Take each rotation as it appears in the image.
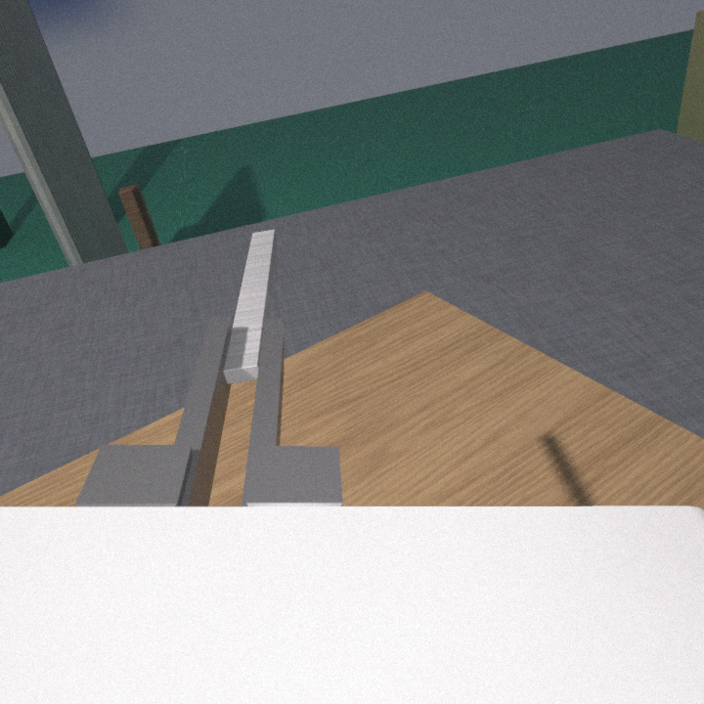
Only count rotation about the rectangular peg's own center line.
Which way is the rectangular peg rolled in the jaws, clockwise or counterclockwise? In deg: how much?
counterclockwise, 13 degrees
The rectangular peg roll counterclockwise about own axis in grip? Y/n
yes
